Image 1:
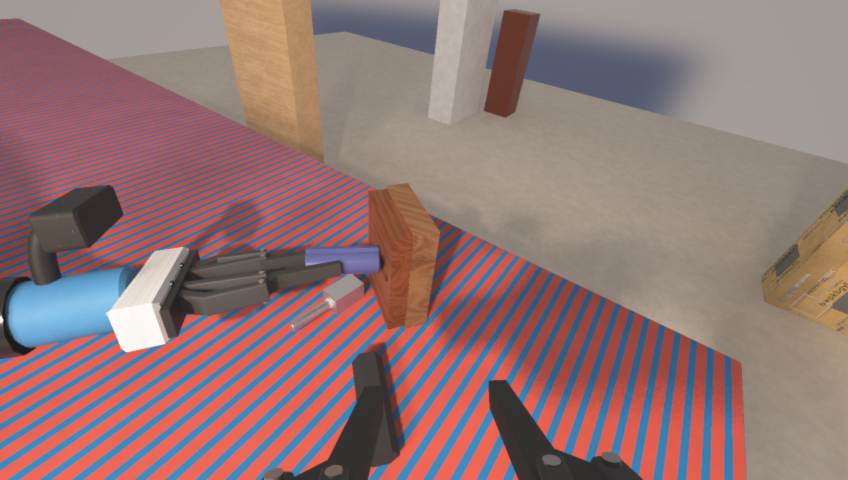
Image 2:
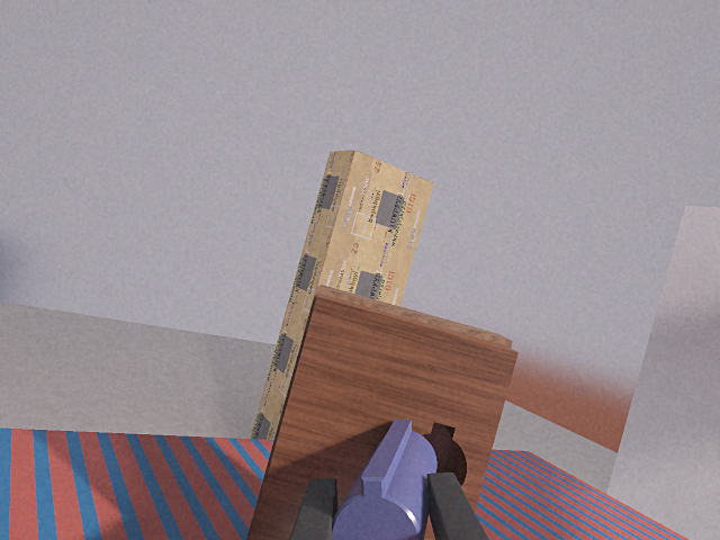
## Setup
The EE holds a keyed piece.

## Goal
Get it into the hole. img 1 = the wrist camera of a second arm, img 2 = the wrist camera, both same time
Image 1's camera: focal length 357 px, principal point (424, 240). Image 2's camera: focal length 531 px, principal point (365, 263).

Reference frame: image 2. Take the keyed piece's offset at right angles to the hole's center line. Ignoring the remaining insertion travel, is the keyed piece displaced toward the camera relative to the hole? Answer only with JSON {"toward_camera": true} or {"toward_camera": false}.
{"toward_camera": true}
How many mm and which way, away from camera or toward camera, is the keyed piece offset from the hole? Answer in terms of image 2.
6 mm toward the camera.
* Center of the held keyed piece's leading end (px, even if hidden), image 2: (405, 461)
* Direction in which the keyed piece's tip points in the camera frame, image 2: [0.19, 0.07, 0.98]
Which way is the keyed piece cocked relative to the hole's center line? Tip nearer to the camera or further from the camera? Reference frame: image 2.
Further
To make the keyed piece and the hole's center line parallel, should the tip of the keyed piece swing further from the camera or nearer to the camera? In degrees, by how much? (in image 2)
Nearer, 6.5°
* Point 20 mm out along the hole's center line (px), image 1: (362, 272)
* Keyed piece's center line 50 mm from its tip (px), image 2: (383, 518)
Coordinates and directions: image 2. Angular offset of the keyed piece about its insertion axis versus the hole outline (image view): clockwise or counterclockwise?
counterclockwise
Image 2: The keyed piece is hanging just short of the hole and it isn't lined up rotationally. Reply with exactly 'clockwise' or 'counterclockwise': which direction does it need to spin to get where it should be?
clockwise
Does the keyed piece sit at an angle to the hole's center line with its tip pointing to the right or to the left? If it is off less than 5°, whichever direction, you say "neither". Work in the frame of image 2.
Right
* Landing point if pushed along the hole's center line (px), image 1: (381, 260)
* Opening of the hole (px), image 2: (432, 467)
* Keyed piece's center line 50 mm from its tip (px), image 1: (322, 263)
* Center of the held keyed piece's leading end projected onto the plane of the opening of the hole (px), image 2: (404, 459)
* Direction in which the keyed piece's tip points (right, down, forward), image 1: [0.98, -0.03, 0.20]
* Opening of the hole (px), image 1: (384, 268)
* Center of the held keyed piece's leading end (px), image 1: (378, 260)
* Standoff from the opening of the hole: 2 mm
